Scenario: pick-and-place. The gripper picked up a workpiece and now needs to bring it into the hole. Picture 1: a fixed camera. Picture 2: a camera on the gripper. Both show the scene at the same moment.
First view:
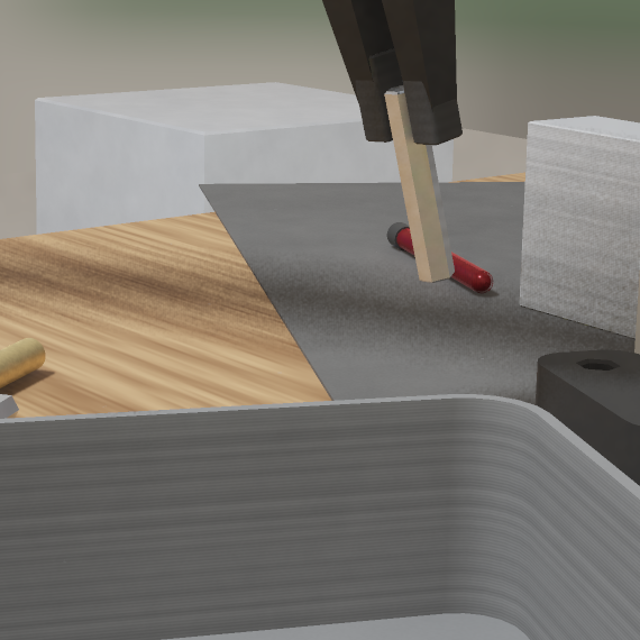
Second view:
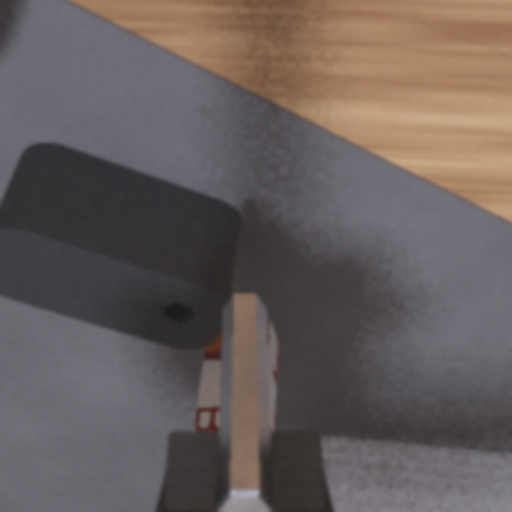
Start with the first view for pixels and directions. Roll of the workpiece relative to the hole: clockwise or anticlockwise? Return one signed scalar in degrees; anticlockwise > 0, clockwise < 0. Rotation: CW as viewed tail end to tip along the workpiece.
23

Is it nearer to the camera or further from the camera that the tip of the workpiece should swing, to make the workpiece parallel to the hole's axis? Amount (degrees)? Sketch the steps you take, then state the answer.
If it were straight, the workpiece would be seen about 77° from end-on
It's seen about 73° from end-on
Its tail end leans 77 - 73 = 4° nearer to the camera, so its tip points further from the camera
=> 4 degrees nearer

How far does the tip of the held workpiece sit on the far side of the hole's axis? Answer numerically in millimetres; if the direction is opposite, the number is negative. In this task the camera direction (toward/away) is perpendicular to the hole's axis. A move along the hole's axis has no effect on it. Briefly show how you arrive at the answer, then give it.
The first view: tip at (437, 277), hole at (598, 364)
The second view: tip at (244, 306), hole at (178, 315)
Let g be the gap along the axis, d the offset away from the first view's camera, and s the offset to the right in the first view
s ≈ -37.3 mm
In the first view it looks 16.9 mm out along the axis: 0.96 g + 0.27 d + 0.01 s = 16.9
In the second view it looks 12.1 mm across the axis (right is positive): 0.8 d - 0.6 s = 12.1
Solving: g = 21.6 mm, d = -12.8 mm
=> -12.8

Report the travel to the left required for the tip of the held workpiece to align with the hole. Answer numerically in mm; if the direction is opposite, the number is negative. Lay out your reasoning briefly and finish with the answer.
Tip at (437, 277), hole at (598, 364)
Gap along the axis ≈ 21.6 mm
Pushed straight in, it lands at (434, 371)
Its miss has a component of 163.6 px to the left
Scale that way ≈ 4.39 px/mm
Offset = 163.6 / 4.39 = 37.3 mm
=> -37.3

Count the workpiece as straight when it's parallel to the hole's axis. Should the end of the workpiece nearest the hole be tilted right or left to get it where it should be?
left

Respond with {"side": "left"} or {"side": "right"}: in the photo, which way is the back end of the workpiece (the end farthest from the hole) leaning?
{"side": "left"}
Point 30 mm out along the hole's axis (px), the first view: (605, 237)
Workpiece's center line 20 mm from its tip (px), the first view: (421, 192)
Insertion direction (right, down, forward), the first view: [-0.03, 0.98, 0.21]
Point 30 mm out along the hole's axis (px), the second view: (158, 427)
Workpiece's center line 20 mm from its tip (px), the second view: (244, 385)
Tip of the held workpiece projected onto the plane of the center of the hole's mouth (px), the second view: (254, 223)

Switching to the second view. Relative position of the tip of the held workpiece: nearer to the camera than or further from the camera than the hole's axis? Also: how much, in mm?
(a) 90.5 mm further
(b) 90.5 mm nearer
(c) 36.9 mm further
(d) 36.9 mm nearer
d

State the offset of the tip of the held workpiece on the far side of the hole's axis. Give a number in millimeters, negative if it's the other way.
-36.9
